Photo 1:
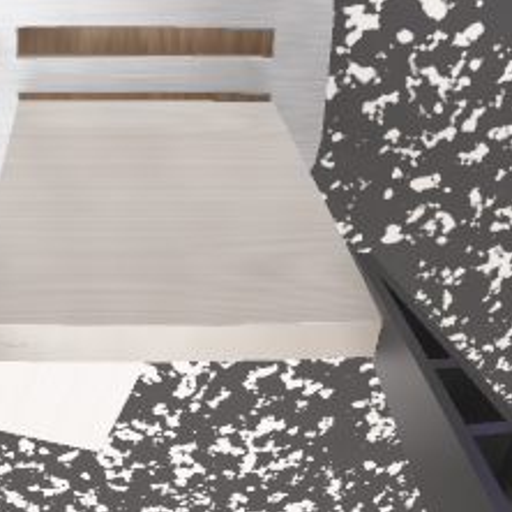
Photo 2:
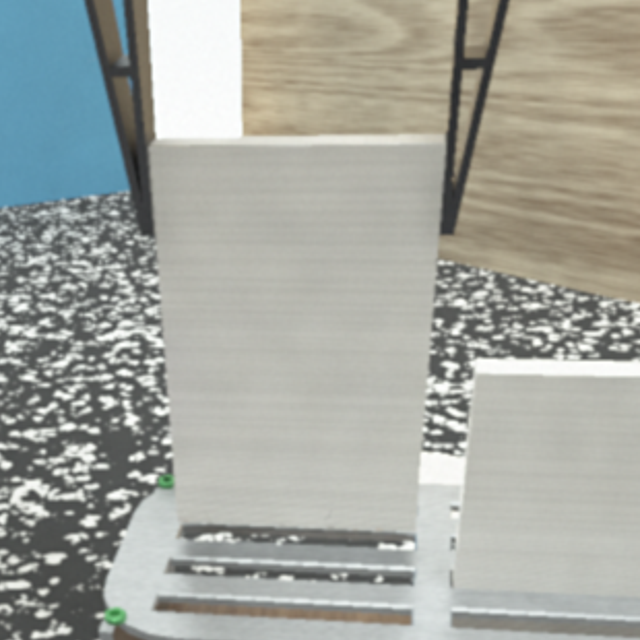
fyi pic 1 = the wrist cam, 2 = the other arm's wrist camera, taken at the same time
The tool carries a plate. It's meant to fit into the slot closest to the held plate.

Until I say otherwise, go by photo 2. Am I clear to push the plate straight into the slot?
Yes. It's lined up and straight, so slide it straight in.
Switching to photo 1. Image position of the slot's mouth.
(145,106)
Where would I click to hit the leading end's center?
(146,113)
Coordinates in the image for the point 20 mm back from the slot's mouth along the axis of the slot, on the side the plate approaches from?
(150,142)
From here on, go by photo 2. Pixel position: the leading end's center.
(295,520)
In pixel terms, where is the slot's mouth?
(295,536)
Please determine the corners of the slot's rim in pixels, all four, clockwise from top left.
(182,524), (415,533), (414,548), (177,538)
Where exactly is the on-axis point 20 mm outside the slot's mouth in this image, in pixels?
(295,459)
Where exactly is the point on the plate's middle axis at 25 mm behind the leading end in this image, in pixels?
(295,420)
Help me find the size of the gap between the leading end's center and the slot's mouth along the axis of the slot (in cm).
0.43
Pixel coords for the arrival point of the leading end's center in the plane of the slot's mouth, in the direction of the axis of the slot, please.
(295,536)
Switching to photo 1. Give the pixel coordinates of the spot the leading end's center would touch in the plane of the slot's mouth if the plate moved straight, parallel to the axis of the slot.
(145,106)
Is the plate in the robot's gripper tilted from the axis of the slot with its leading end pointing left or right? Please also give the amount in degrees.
0°
